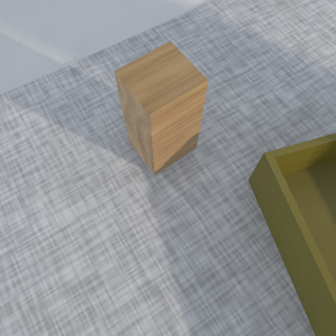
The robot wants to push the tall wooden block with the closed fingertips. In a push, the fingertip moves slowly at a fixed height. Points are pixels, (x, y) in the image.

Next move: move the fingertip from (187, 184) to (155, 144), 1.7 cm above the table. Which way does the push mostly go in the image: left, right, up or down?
up

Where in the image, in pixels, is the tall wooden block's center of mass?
(161, 115)

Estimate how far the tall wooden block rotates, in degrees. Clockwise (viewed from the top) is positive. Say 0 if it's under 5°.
32
